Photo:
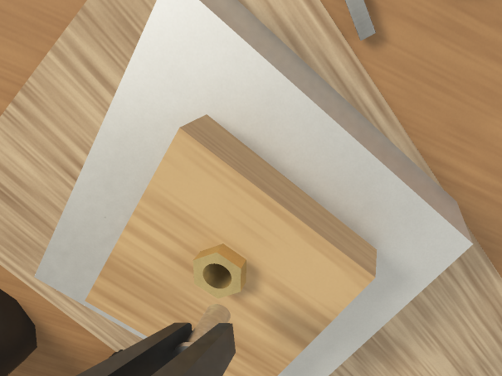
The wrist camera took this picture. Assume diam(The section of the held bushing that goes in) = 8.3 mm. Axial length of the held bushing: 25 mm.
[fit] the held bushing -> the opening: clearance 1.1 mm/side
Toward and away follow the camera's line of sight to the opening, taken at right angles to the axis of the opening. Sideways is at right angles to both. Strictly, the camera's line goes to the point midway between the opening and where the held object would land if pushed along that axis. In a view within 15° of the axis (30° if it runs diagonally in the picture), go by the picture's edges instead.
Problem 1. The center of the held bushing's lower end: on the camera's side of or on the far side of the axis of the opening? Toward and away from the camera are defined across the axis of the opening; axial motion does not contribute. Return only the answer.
far side

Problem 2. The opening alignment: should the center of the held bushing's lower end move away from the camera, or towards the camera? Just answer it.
towards

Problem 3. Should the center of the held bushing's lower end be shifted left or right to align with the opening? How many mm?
left, 7.3 mm

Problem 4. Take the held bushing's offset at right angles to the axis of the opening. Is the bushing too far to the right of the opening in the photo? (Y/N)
Y

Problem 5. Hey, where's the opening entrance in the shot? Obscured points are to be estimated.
(217, 276)

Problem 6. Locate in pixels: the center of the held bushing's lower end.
(218, 314)

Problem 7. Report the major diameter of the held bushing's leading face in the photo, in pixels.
25 px

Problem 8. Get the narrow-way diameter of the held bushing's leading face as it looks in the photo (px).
19 px

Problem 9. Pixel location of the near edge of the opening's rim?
(223, 266)

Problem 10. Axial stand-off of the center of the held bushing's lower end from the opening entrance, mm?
14.7 mm

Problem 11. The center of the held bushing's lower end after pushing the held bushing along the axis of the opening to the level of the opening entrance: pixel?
(231, 292)
